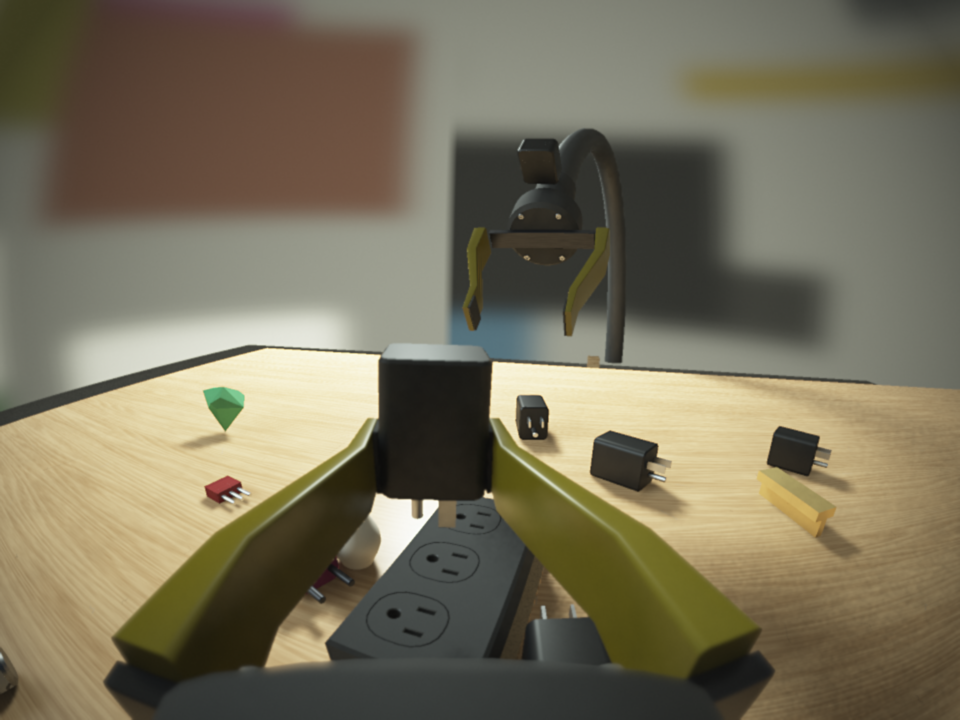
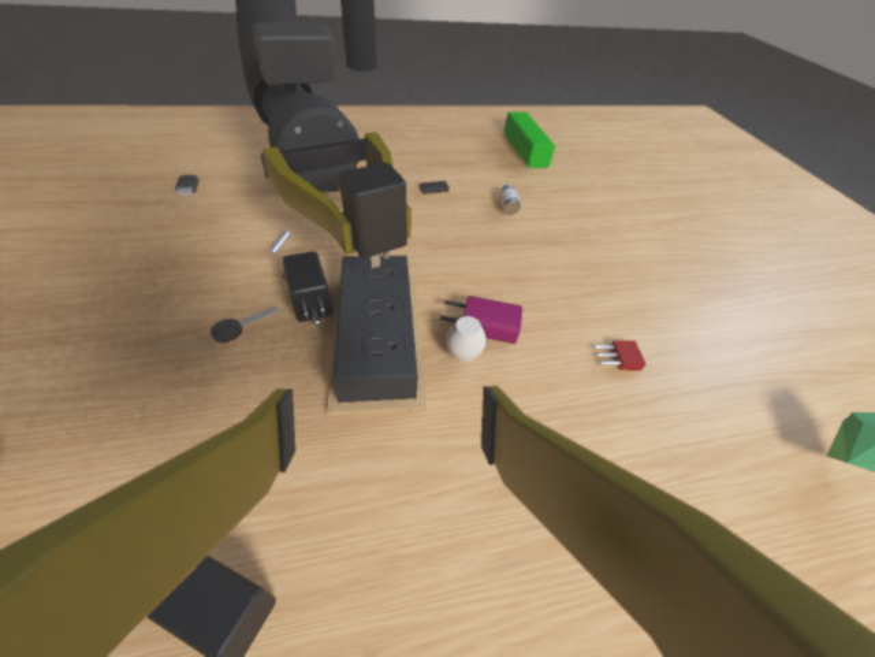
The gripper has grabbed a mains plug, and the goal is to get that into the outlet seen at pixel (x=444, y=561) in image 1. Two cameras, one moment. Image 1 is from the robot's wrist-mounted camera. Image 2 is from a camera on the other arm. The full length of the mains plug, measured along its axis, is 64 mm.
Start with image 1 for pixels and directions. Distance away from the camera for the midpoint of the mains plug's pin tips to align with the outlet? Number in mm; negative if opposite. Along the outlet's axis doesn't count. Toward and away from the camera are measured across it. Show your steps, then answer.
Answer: Image 1: tip at (432, 517), outlet at (444, 561)
Image 2: tip at (379, 259), outlet at (383, 306)
Let g be the gap along the axis, d the offset away from image 1's camera, and s the offset to the right in image 1
s ≈ -4.3 mm
In image 1 it looks 17.1 mm out along the axis: 0.78 g + 0.63 d + 0.01 s = 17.1
In image 2 it looks 34.6 mm out along the axis: 0.7 g - 0.66 d - 0.27 s = 34.6
Solving: g = 33.9 mm, d = -14.7 mm
=> 14.7
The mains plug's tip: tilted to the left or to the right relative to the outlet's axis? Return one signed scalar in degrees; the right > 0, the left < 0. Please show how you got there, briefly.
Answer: Tip at (432, 517)
50 mm back along its center line: (434, 392)
If it were straight, that would be at (430, 391)
The difference has a component of 4.5 px to the right
At about 2.95 px/mm, that's 4.5 / 2.95 = 1.5 mm
Its tail end leans asin(1.5 / 50) = 2° that way, so its tip points to the left
=> -2
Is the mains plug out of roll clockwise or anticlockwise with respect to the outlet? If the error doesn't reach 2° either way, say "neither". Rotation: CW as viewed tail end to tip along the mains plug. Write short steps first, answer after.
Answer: Across its tip, its midline runs from (411, 516) to (454, 517)
Matched to the outlet, that would run from (413, 512) to (453, 522)
So it's rolled about 23° anticlockwise
=> anticlockwise
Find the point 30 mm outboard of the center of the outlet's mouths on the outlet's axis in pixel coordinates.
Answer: (443, 506)
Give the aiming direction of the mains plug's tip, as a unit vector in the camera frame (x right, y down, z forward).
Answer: [-0.05, 0.98, 0.20]
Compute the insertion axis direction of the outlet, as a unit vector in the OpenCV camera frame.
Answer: [-0.02, 0.98, 0.19]
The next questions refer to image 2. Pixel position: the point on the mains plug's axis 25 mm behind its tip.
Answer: (376, 230)
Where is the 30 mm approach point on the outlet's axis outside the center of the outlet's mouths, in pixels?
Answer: (381, 277)
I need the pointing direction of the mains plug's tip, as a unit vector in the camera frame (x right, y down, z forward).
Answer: [-0.04, 0.66, 0.75]
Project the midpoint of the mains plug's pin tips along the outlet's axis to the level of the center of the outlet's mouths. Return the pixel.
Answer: (380, 293)
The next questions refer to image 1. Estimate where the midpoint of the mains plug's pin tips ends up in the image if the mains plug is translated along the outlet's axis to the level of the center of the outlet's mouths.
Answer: (435, 582)
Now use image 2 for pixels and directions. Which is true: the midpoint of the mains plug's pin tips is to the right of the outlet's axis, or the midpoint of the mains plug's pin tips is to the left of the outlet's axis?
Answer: left
